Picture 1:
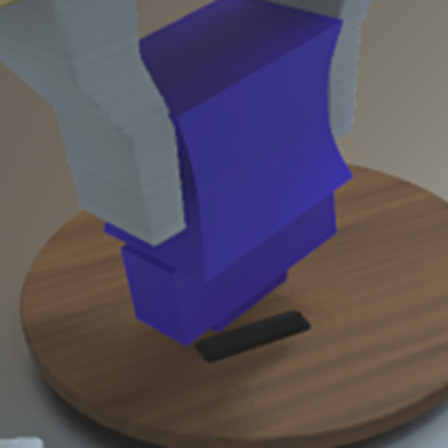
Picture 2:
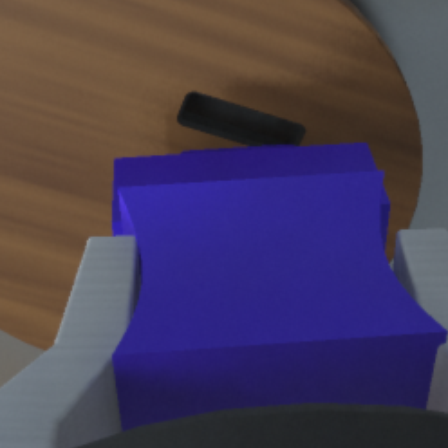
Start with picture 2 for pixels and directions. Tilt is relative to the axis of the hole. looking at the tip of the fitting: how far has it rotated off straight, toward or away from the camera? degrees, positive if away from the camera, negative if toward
-2°

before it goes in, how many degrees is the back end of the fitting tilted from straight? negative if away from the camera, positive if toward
-2°

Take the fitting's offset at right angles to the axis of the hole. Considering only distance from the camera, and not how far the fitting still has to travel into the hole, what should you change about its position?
Move it closer to the camera

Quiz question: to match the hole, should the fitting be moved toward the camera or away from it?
Toward it

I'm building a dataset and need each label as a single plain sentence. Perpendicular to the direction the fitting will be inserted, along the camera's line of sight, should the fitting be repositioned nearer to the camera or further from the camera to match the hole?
It should be repositioned nearer to the camera.

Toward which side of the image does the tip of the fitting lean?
Left

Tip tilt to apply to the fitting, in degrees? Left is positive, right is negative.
-4°

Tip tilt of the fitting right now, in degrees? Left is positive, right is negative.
+4°

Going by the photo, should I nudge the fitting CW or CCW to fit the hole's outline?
Nudge it 22° CW.

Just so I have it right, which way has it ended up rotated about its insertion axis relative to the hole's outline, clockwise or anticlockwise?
Anticlockwise

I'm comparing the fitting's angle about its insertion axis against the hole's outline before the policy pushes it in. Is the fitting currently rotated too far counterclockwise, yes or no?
Yes.

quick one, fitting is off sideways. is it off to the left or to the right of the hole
to the left

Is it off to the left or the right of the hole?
left
